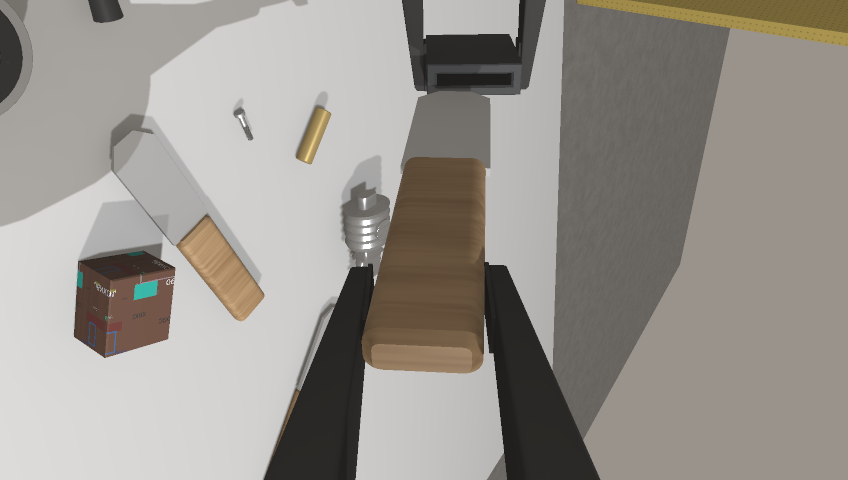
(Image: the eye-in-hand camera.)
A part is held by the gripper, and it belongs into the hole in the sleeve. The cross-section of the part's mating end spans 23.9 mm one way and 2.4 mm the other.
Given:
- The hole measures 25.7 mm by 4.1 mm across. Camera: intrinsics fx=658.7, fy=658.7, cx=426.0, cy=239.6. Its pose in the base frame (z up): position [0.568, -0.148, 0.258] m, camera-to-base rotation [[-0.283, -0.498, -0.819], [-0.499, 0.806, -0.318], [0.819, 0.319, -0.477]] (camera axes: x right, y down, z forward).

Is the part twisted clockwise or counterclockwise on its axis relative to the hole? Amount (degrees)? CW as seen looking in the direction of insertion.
0.0 deg
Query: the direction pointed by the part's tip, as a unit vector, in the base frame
[-0.45, -0.74, -0.51]
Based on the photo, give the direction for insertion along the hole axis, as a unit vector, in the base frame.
[-0.44, -0.69, -0.58]
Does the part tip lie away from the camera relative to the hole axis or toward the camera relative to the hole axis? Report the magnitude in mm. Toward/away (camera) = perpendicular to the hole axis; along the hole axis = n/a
away, 2.4 mm
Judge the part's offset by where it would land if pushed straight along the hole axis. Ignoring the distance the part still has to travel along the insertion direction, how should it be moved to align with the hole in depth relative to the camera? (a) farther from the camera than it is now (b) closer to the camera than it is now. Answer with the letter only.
b
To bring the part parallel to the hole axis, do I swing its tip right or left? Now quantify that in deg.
left, 5.0 deg
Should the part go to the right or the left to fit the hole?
It should go to the right.
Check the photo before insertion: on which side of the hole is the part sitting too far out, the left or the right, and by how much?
The left, 7.2 mm
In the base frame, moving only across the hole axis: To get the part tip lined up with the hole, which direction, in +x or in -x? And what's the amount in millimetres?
+x, 1.3 mm
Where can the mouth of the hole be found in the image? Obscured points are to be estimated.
(474,80)
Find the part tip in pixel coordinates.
(455,92)
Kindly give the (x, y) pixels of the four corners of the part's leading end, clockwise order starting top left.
(439,91), (470,91), (470,94), (439,94)
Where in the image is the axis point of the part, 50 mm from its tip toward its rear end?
(447,154)
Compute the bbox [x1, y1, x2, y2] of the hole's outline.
[436, 73, 511, 86]
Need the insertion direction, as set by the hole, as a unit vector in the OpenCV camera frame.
[-0.01, -0.52, 0.85]
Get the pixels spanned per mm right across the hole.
2.9
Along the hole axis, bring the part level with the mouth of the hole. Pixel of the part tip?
(454,90)
